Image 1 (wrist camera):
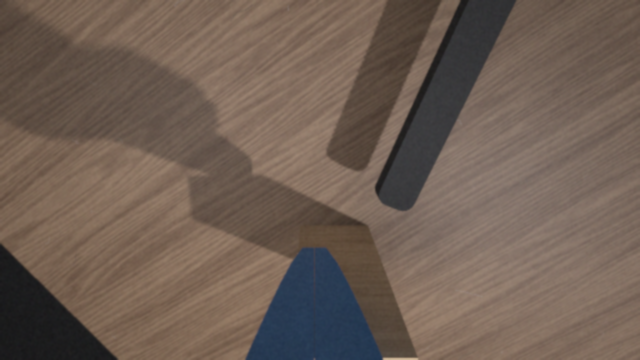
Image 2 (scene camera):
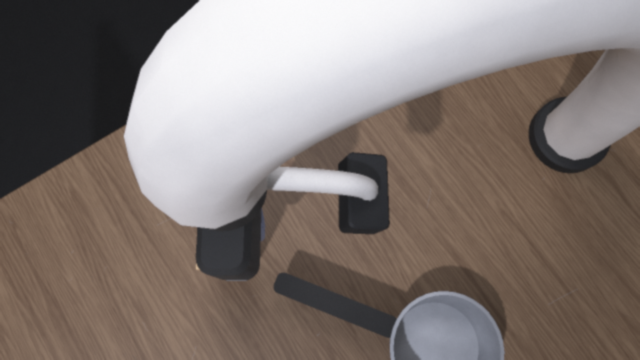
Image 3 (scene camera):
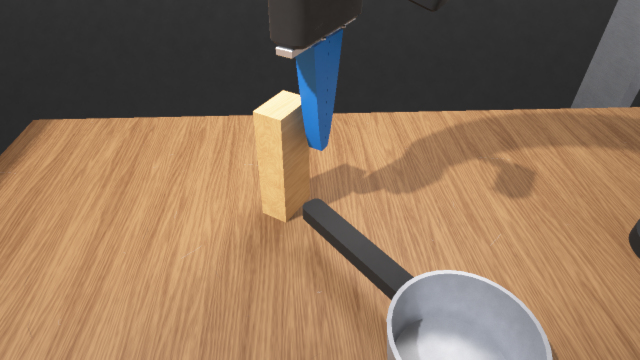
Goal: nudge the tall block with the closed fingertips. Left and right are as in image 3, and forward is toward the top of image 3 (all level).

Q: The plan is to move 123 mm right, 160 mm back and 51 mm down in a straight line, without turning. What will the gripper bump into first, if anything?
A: The pan
